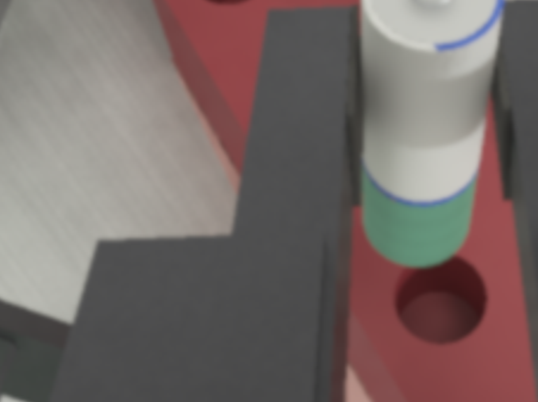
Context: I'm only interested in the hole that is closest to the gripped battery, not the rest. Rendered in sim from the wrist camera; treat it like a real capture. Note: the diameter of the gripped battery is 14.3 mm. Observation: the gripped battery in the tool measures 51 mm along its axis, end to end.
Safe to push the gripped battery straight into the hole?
Not yet. Swing the gripped battery's rear end 5° toward the camera, pivoting on its tip. Shift the gripped battery 3.8 mm right and 1.7 mm away from the camera. Then slide it straight in.
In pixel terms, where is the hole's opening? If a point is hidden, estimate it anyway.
[440, 297]
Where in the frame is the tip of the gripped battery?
[416, 217]
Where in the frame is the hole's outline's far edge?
[441, 252]
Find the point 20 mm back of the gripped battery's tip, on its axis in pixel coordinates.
[421, 141]
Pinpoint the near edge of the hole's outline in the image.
[440, 344]
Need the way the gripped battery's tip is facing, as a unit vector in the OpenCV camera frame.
[-0.02, 0.62, 0.79]
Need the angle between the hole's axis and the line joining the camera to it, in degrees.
18
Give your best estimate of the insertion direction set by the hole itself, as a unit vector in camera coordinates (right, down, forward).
[0.02, 0.55, 0.84]
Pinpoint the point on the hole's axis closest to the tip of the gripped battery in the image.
[444, 206]
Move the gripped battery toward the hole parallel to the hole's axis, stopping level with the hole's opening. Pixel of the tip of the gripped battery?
[417, 307]
